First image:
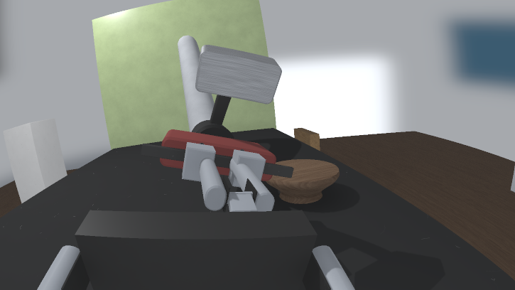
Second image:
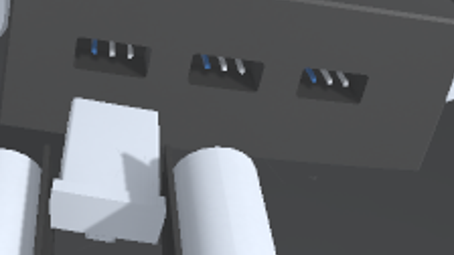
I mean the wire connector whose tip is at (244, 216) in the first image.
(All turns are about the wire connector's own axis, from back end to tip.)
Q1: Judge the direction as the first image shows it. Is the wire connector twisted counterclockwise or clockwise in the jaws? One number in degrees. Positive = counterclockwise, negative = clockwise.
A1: 10.6
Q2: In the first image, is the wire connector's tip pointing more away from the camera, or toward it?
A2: toward
